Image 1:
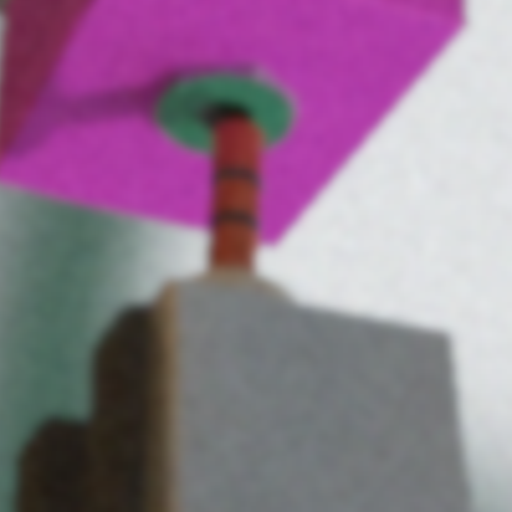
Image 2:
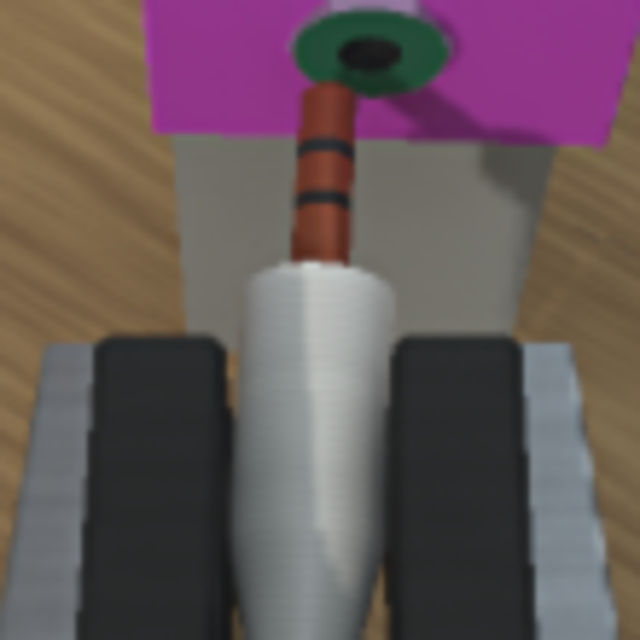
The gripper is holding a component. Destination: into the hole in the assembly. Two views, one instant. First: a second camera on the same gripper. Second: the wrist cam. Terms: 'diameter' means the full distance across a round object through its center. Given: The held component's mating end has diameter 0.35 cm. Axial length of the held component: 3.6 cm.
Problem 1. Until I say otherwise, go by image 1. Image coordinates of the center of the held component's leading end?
(238, 131)
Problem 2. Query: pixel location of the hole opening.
(225, 116)
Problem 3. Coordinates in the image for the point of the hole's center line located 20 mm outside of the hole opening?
(219, 372)
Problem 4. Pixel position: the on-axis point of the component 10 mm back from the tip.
(232, 254)
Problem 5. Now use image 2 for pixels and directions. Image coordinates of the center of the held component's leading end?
(328, 91)
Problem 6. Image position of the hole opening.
(370, 54)
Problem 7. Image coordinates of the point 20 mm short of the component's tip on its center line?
(313, 392)
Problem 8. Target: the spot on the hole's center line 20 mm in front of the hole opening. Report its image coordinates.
(367, 343)
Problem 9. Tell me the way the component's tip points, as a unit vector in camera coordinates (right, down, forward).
[0.04, -0.90, 0.43]
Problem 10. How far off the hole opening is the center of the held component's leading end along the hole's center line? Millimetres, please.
2.8 mm
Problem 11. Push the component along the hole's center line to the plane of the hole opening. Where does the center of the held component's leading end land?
(329, 53)
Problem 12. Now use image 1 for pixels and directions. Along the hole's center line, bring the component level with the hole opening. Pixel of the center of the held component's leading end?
(239, 97)
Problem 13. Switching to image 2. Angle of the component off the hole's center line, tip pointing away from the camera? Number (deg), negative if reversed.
-2
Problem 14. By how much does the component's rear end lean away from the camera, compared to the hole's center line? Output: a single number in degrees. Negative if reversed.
2
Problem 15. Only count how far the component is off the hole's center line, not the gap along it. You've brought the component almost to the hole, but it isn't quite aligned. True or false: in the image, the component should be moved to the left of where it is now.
False
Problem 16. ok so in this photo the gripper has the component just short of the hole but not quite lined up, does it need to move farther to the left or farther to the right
farther to the right
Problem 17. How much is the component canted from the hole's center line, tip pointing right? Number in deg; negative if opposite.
1
